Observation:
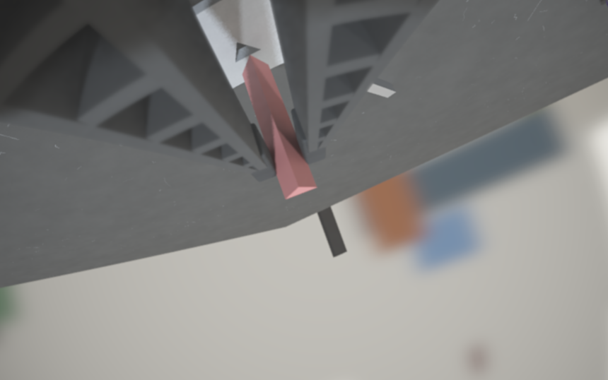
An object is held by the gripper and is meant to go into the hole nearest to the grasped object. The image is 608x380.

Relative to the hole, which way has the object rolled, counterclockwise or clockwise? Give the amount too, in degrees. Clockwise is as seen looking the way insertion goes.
12 deg clockwise
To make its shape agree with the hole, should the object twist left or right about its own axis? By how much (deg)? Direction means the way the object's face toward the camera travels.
12 deg left
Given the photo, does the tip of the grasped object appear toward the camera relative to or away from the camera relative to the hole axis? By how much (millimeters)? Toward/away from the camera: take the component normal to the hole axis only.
5 mm away
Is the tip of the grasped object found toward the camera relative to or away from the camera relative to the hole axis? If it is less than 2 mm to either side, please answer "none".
away
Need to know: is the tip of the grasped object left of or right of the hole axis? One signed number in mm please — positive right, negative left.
2
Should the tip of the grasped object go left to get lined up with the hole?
yes
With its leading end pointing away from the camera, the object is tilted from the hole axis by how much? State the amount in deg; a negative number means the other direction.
0
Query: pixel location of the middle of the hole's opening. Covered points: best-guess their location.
(244, 51)
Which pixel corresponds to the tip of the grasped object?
(253, 64)
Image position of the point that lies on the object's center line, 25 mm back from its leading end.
(271, 112)
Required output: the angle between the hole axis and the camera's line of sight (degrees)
47
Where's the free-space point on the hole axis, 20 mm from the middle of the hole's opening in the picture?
(256, 88)
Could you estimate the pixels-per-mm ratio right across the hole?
2.5
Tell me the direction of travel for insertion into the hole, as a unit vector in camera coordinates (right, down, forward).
[-0.34, -0.93, 0.12]
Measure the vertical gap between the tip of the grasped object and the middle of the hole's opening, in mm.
5
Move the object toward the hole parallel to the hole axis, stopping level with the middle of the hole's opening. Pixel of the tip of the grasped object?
(250, 56)
